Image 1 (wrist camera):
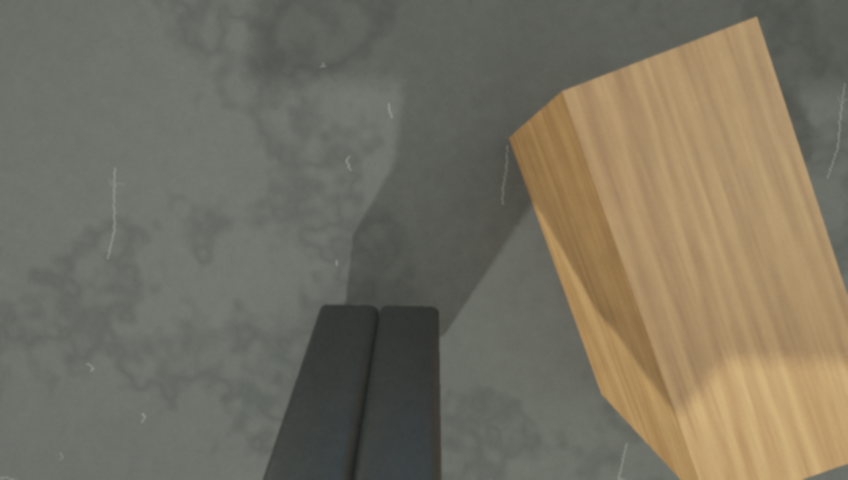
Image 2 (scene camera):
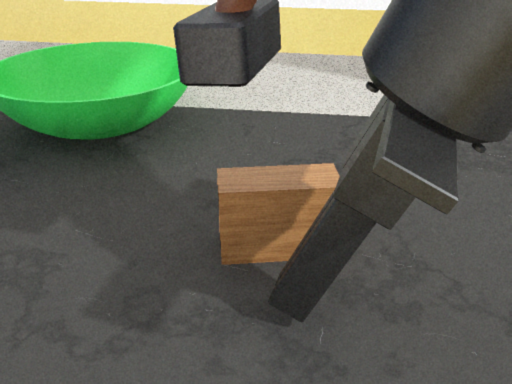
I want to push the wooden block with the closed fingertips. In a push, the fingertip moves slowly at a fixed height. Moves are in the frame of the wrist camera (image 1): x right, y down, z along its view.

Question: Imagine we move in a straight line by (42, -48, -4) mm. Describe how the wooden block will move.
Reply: It slides, and turns clockwise by about 25° (seen from above).
